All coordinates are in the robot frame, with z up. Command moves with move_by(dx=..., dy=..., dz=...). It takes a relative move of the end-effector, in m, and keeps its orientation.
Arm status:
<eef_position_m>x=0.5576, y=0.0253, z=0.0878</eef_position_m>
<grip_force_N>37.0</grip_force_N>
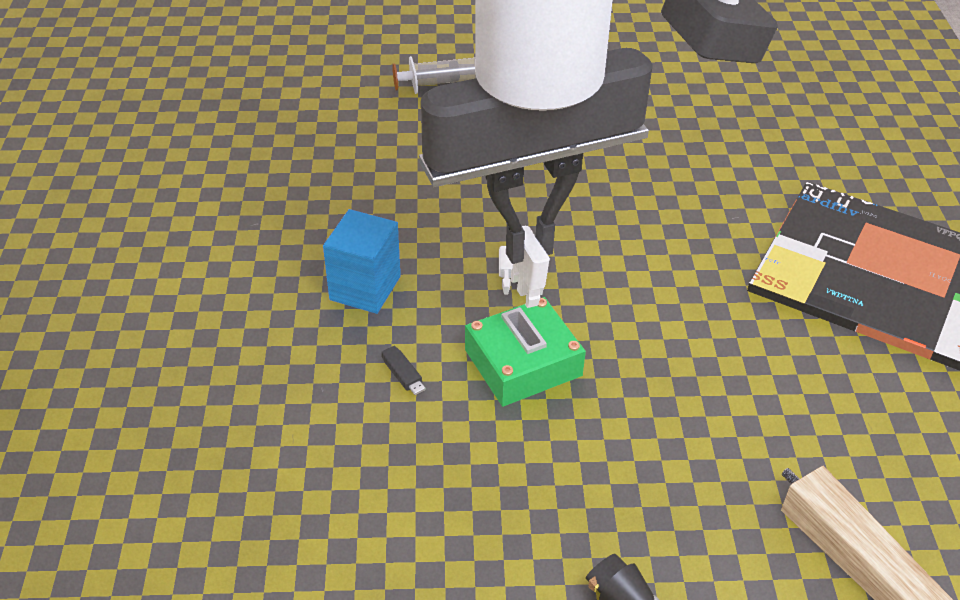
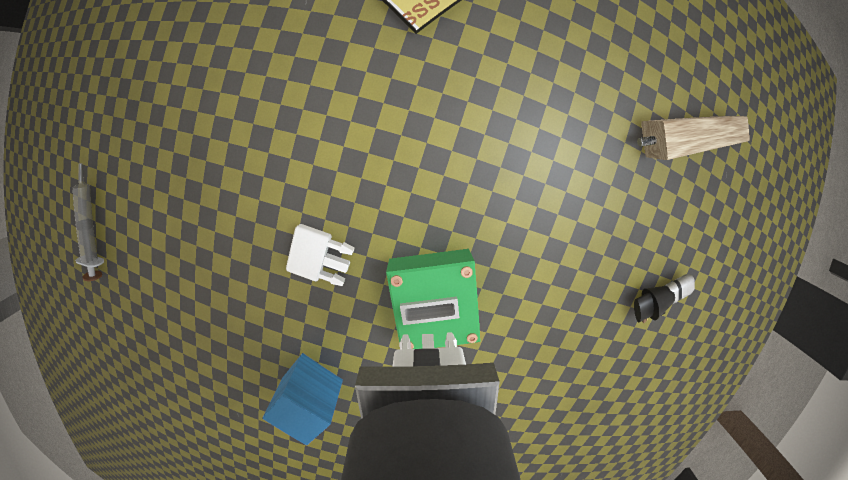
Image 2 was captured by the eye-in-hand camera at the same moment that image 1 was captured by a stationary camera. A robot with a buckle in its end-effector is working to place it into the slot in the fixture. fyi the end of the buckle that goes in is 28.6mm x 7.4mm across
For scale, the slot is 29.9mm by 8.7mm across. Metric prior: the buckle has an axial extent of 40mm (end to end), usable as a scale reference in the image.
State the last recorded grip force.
37.0 N

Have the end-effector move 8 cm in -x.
move_by(dx=-0.0800, dy=0.0000, dz=0.0000)
